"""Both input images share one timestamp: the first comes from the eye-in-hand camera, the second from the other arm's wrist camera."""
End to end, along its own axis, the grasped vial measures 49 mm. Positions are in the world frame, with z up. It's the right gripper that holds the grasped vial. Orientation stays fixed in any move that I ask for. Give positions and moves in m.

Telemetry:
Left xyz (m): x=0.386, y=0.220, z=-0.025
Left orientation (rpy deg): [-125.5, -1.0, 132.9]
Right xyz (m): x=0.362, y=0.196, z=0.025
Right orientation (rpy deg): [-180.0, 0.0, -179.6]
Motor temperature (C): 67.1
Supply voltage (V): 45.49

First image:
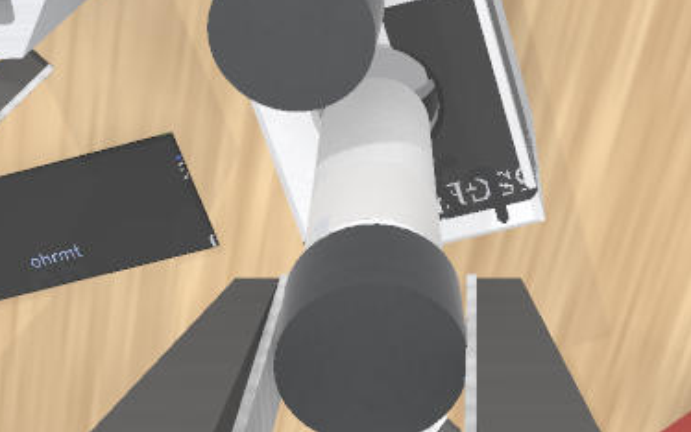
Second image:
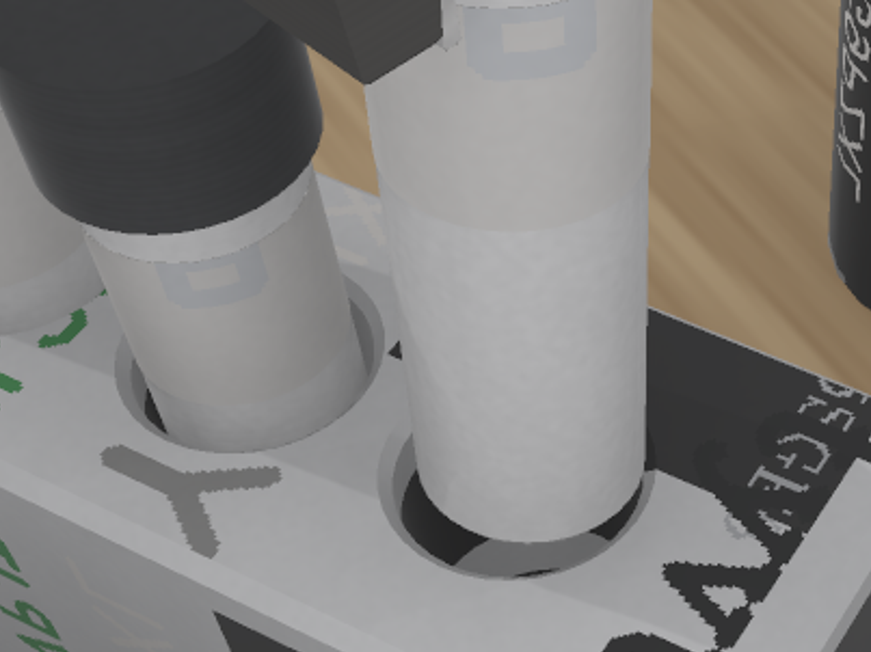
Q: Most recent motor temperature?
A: 67.1 C
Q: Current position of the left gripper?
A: x=0.386, y=0.220, z=-0.025
